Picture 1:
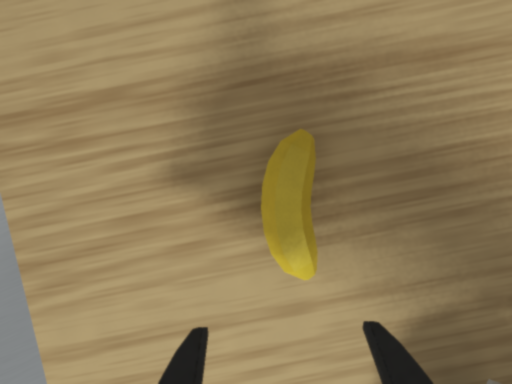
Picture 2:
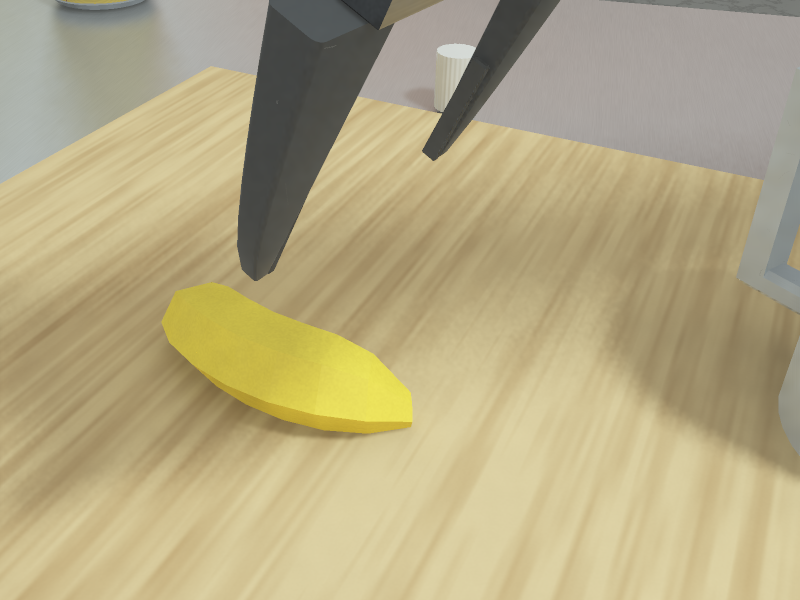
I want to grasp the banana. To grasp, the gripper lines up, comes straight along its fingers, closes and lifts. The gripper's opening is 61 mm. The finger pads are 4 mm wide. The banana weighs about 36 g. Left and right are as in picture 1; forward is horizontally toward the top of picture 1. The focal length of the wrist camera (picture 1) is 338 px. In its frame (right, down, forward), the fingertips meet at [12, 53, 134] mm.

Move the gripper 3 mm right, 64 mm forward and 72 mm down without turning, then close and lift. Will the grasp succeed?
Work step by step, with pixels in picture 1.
Open fingertips: [228, 167] and [331, 164]
Their height above the table: 8 mm
Way in: clear.
The fingers overlap it by 20 mm from their tips.
Width at the pads: 28 mm
Once gripped, the pads press on it about 10° from head-on.
Weight: about 36 g
Center of mass: [290, 207]
The pads can hold that.
Answer: Yes
